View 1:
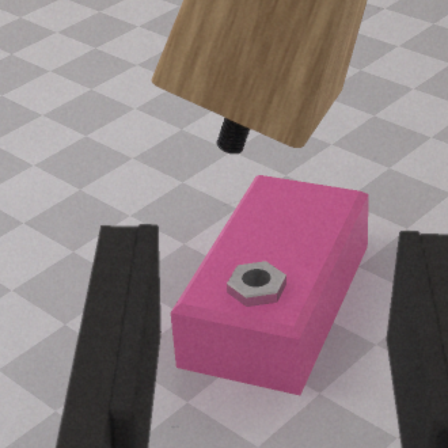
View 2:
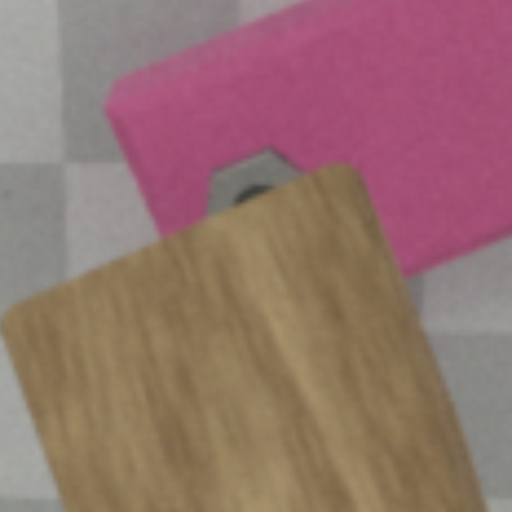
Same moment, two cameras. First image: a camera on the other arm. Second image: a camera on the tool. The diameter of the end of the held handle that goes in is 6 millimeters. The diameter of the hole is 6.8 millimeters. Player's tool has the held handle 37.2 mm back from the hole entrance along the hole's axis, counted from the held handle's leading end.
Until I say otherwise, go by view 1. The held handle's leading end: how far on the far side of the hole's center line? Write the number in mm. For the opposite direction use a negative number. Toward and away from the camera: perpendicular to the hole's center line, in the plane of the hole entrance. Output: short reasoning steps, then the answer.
View 1: tip at (229, 146), hole at (256, 277)
View 2: tip at (209, 292), hole at (262, 214)
Let g be the gap along the axis, d the offset away from view 1's camera, and s the offset to the right in view 1
s ≈ -4.3 mm
In view 1 it looks 28.0 mm out along the axis: 0.78 g + 0.62 d + 0.01 s = 28.0
In view 2 it looks 7.5 mm out along the axis: 0.24 g - 0.72 d + 0.65 s = 7.5
Solving: g = 37.4 mm, d = -1.8 mm
Final answer: -1.8
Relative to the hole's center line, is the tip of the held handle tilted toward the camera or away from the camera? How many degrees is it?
Away, 1°
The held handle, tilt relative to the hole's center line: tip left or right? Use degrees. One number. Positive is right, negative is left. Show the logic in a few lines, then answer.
Tip at (229, 146)
30 mm back along its center line: (271, 22)
If it were straight, that would be at (221, 16)
The difference has a component of 49.8 px right
At about 5.1 px/mm, that's 49.8 / 5.1 = 9.8 mm
Its tail end leans asin(9.8 / 30) = 19° that way, so its tip points left
Final answer: -19
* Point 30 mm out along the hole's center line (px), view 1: (251, 169)
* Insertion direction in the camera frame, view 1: [0.07, 0.81, 0.59]
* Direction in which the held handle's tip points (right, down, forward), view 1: [-0.26, 0.77, 0.58]
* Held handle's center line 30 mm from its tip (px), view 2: (273, 479)
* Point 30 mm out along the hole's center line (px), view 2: (256, 291)
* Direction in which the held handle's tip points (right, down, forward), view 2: [0.00, -0.46, 0.89]
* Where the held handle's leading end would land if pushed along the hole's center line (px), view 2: (223, 197)
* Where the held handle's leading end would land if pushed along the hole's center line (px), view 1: (238, 283)
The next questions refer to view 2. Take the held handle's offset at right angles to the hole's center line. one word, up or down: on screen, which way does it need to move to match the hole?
down
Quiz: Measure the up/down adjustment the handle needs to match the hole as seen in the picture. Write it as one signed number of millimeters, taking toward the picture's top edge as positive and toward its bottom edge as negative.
-1.7 mm
